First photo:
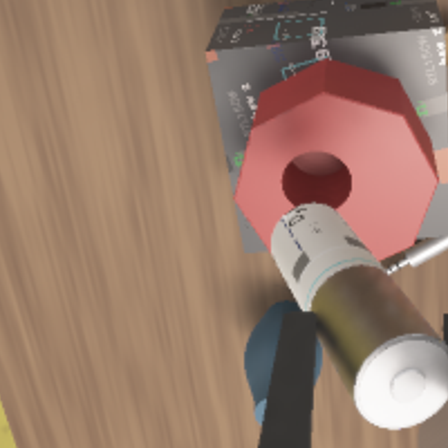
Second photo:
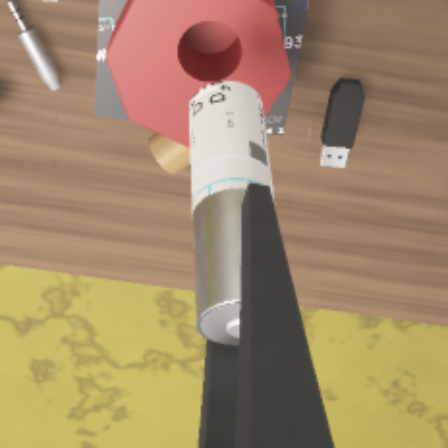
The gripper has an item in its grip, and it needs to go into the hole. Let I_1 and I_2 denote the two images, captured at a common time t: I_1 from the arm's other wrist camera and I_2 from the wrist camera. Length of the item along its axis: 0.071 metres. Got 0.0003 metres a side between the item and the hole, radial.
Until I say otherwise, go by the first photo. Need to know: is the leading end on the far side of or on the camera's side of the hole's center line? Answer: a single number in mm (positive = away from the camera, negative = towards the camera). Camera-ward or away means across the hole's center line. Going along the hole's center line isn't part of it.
-5
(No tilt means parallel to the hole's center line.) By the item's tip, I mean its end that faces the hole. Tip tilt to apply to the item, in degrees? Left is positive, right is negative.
-17°
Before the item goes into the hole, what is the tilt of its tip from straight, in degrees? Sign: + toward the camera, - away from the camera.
-8°
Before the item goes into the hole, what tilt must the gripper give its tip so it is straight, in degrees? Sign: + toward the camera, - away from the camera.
+8°
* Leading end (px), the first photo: (309, 240)
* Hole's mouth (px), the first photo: (316, 183)
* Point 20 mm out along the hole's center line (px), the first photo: (314, 215)
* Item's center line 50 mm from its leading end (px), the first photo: (372, 332)
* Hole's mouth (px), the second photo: (209, 52)
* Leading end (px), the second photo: (225, 107)
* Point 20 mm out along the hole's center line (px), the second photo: (209, 75)
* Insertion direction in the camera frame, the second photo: [0.01, -0.52, 0.85]
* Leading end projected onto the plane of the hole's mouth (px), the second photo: (223, 53)
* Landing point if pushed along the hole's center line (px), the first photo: (315, 169)
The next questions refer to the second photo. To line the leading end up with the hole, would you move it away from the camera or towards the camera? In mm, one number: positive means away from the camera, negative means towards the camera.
-1
